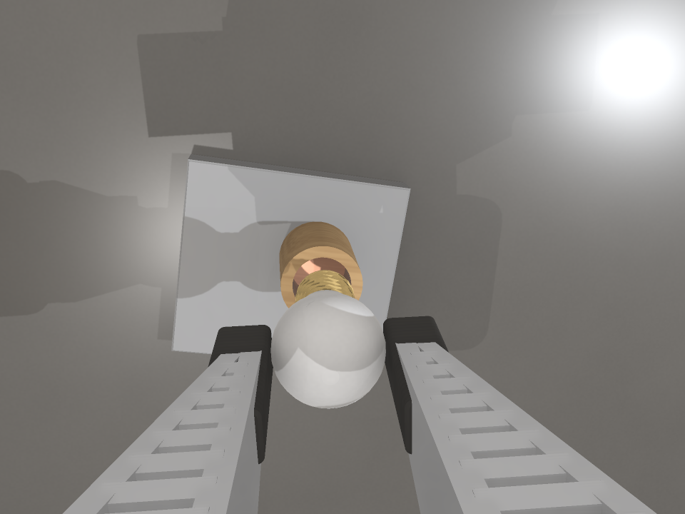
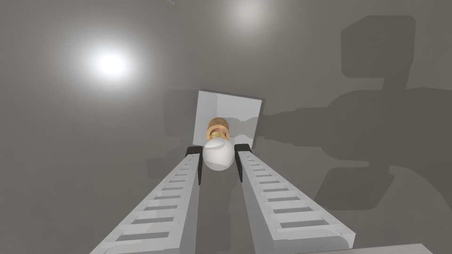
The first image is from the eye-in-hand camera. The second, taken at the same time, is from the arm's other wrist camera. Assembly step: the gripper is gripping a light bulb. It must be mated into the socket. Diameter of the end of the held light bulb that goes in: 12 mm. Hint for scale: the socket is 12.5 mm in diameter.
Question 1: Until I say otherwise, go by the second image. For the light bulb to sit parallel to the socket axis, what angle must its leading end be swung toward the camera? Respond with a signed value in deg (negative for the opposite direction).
0
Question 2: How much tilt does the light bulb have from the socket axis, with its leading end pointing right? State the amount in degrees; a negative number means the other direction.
-3
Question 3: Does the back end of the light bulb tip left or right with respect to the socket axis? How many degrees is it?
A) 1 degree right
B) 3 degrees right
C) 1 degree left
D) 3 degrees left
B
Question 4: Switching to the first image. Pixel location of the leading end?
(324, 296)
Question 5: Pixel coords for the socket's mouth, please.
(322, 285)
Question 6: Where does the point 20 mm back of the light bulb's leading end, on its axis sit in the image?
(327, 338)
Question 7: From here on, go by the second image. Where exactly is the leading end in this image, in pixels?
(217, 138)
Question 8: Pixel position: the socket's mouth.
(218, 135)
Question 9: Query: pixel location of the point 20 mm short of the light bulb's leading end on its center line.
(218, 150)
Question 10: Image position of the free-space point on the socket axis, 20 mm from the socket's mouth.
(217, 146)
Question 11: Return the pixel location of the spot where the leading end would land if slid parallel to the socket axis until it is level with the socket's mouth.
(217, 135)
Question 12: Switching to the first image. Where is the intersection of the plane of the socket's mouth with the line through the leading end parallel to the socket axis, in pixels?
(322, 285)
